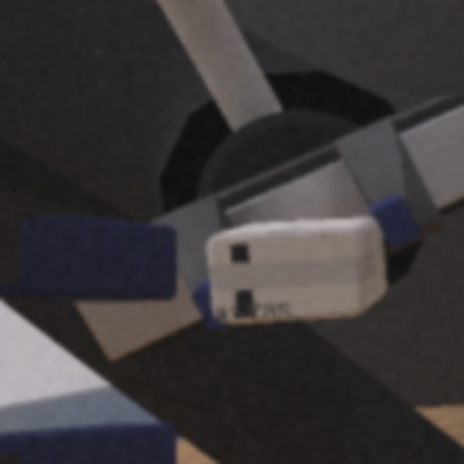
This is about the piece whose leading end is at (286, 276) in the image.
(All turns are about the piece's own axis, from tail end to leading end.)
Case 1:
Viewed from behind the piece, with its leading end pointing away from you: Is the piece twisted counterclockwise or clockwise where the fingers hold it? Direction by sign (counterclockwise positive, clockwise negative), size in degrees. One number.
23
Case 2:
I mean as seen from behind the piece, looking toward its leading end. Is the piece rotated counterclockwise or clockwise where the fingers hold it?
counterclockwise
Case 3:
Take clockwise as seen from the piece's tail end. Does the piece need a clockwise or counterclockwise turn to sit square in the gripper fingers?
clockwise
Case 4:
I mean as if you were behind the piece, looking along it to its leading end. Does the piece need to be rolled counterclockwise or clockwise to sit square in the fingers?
clockwise
